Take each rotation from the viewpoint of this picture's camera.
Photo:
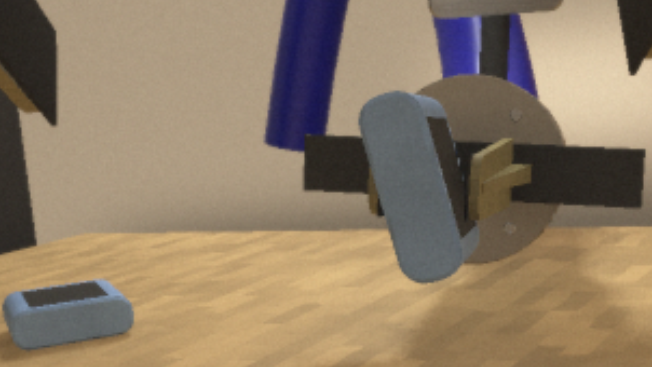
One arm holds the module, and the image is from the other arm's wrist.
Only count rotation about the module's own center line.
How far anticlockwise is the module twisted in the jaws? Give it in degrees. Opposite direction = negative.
19
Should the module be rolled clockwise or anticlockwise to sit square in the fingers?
clockwise
